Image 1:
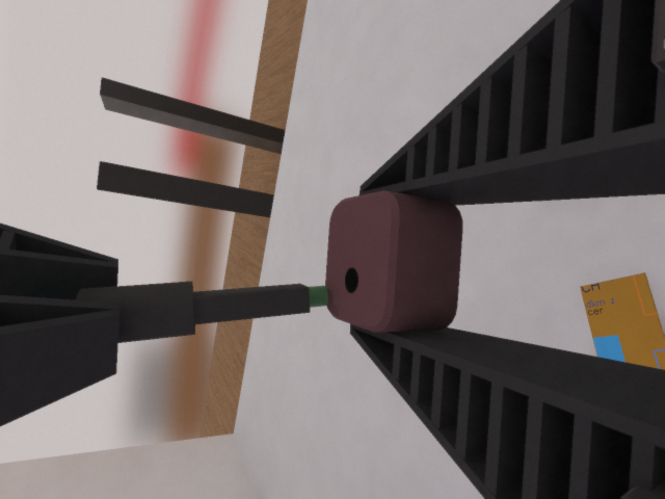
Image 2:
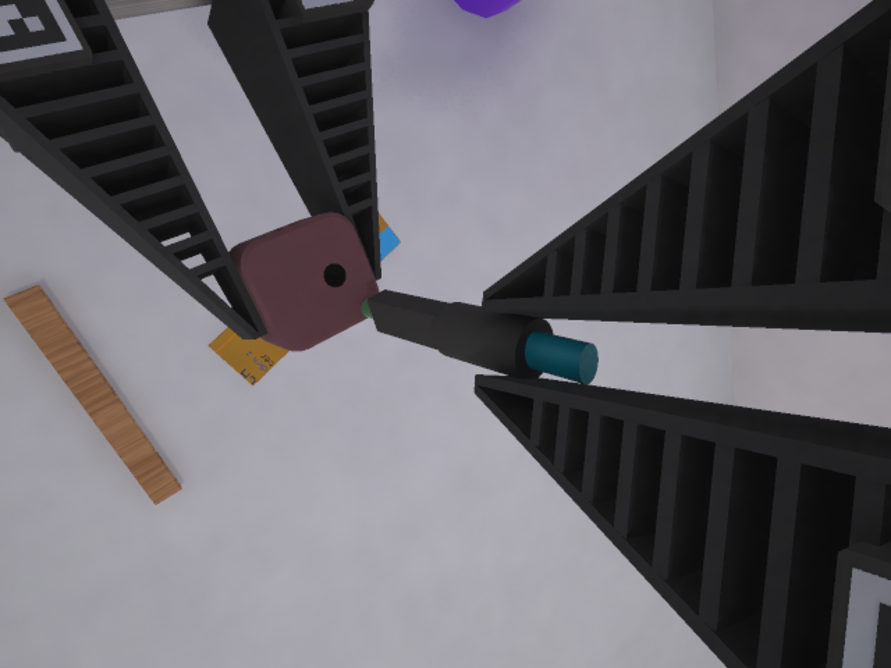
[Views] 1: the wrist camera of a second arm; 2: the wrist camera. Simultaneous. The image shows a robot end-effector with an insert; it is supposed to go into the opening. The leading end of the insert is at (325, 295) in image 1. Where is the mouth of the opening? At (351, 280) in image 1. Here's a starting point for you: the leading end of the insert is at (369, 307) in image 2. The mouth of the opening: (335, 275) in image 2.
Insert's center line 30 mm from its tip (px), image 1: (175, 309)
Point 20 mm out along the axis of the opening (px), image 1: (251, 276)
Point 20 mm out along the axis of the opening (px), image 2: (377, 275)
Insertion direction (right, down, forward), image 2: [-0.56, -0.11, 0.82]
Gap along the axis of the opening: 0.6 mm
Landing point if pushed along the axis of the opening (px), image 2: (368, 307)
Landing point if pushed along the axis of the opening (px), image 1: (327, 295)
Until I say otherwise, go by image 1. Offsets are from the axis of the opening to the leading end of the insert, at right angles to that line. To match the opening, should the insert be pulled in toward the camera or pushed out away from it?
Pulled in
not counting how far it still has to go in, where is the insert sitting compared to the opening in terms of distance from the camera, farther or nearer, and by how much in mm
farther, 9.7 mm
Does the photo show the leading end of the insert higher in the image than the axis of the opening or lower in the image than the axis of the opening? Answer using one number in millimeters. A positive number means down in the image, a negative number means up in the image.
+3.3
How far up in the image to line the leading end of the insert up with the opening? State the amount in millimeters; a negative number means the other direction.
+3.3
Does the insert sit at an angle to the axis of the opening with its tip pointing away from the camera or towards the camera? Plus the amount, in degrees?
Towards, 10°
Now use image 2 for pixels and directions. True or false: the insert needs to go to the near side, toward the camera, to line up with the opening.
True
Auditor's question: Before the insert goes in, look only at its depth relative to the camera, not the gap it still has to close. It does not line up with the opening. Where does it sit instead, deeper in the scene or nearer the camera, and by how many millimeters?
Deeper in the scene, 8.0 mm
